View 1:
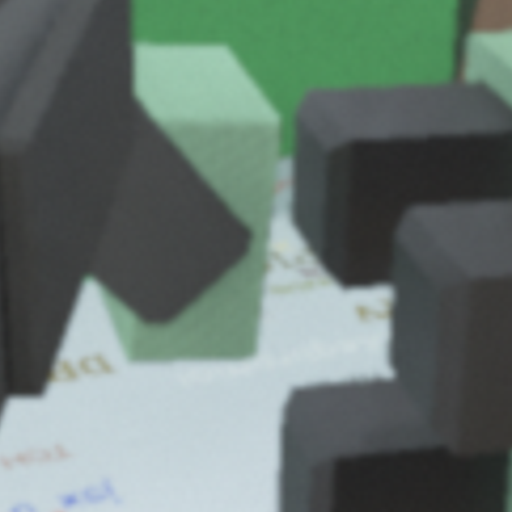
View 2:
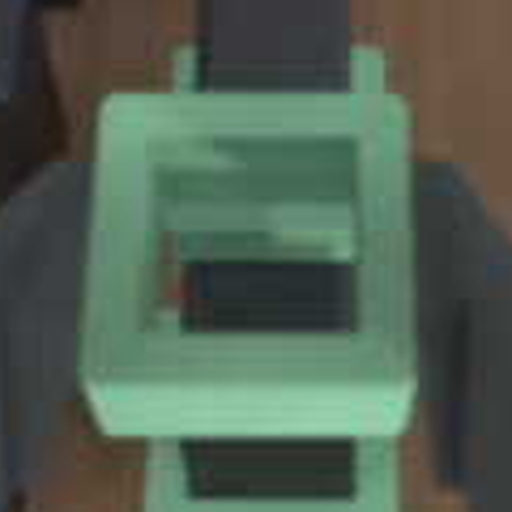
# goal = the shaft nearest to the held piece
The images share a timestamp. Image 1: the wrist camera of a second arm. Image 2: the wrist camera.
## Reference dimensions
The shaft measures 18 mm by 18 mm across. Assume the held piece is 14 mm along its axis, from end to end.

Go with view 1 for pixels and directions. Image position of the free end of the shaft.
(308, 188)
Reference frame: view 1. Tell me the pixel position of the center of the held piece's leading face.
(240, 196)
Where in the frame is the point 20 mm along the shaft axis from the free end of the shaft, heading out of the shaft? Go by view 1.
(134, 199)
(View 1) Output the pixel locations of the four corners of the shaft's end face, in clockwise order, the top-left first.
(295, 111), (327, 151), (321, 268), (289, 222)
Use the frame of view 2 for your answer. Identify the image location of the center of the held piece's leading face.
(256, 294)
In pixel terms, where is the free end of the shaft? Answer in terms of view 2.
(266, 331)
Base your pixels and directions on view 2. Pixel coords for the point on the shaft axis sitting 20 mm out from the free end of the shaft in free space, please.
(260, 236)
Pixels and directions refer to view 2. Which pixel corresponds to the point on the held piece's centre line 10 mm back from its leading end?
(252, 250)
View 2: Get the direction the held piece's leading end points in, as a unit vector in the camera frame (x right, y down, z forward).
[-0.01, 0.49, 0.87]
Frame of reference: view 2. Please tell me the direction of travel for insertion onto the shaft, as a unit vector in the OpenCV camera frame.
[0.00, 0.54, 0.84]
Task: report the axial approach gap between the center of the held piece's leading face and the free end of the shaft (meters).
0.0081 m
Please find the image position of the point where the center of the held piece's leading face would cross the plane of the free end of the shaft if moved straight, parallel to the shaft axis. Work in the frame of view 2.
(258, 329)
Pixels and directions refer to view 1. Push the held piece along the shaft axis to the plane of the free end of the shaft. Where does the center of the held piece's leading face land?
(309, 192)
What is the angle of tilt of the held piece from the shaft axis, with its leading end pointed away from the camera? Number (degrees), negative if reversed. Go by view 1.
1
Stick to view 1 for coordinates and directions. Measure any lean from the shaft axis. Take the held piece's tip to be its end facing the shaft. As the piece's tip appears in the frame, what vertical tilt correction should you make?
Tip tilted up
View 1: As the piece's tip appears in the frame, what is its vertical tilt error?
Tip tilted down
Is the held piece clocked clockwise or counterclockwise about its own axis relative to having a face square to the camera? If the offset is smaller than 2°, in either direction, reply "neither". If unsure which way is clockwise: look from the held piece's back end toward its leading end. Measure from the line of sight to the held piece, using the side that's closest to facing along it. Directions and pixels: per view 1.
clockwise
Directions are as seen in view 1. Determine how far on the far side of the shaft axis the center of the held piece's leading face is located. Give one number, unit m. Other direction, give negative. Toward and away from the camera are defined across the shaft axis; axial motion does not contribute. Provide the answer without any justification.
-0.0007
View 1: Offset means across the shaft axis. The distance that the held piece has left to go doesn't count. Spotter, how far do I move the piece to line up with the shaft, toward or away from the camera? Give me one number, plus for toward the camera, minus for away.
-0.7 mm
